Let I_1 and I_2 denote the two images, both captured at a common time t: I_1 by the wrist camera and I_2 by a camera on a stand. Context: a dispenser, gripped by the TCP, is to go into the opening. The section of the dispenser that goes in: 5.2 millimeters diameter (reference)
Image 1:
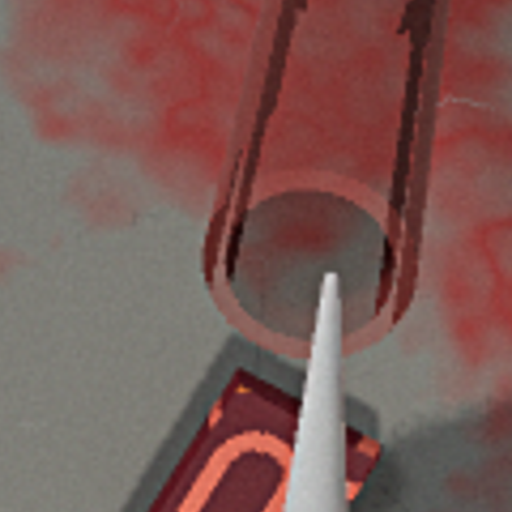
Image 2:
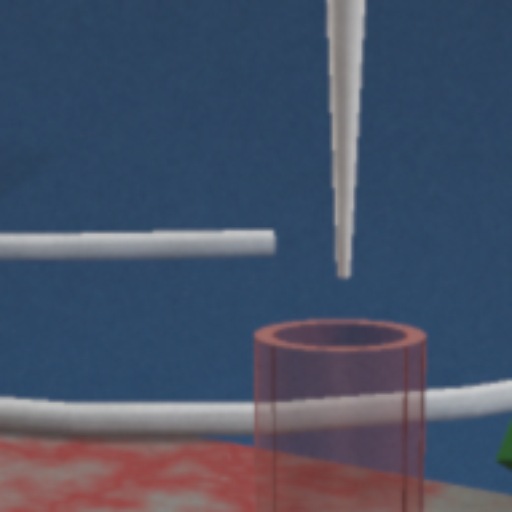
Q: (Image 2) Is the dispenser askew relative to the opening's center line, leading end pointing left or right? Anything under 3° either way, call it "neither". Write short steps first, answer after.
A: Leading end at (343, 275)
20 mm back along its center line: (345, 35)
If it were straight, that would be at (345, 33)
The difference has a component of 0.7 px right
At about 12.02 px/mm, that's 0.7 / 12.02 = 0.1 mm
Its rear end leans asin(0.1 / 20) = 0° that way
So: neither
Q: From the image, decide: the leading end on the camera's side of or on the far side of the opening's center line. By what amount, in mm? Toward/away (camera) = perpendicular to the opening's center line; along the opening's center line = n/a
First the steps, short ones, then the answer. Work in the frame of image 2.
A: Image 2: leading end at (343, 275), opening at (340, 334)
Image 1: leading end at (331, 279), opening at (309, 266)
Let g be the gap along the axis, d the offset away from image 2's camera, and s the offset to the right in image 2
s ≈ 0.3 mm
In image 2 it looks 5.0 mm out along the axis: 0.98 g + 0.18 d = 5.0
In image 1 it looks 1.6 mm across the axis (right is positive): -0.62 d - 0.79 s = 1.6
Solving: g = 5.6 mm, d = -3.0 mm
So: camera's side, 3.0 mm
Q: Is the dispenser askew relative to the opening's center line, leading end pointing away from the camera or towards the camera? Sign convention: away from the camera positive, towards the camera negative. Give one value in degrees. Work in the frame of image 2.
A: 4
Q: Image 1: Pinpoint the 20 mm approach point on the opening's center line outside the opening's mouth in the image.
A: (282, 417)
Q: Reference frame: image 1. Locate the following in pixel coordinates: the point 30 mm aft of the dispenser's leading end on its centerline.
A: (316, 504)
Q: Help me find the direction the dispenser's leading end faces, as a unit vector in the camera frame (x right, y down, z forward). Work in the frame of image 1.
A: [0.00, -0.57, 0.82]
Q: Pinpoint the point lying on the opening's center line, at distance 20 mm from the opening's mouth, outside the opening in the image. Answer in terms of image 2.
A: (341, 98)
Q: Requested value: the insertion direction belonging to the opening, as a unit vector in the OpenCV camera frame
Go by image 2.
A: [-0.01, 0.93, 0.37]
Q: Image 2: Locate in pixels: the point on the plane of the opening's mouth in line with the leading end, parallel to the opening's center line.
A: (343, 341)
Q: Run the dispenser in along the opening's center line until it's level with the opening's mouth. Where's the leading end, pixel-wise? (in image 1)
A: (338, 239)
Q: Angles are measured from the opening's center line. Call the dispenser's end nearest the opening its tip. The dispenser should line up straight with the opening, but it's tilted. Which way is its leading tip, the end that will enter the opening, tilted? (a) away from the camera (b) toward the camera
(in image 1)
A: a
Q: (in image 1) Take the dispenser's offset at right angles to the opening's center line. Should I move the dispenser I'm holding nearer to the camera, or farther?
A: I should move it farther.
